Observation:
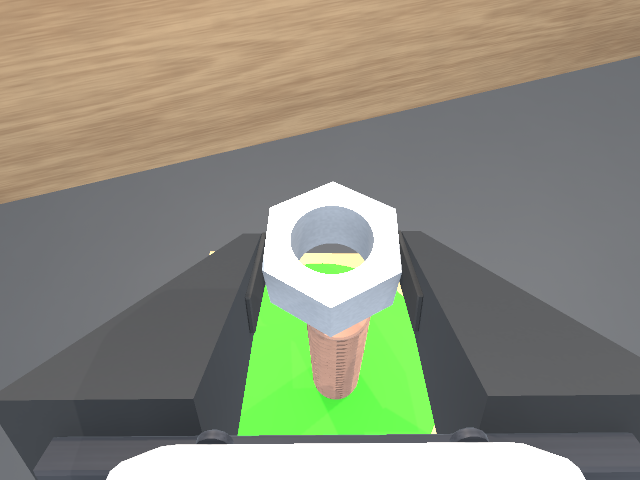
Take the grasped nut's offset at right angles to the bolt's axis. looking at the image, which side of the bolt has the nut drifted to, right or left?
left
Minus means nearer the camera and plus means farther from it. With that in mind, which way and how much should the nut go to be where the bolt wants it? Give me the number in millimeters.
-5.2 mm
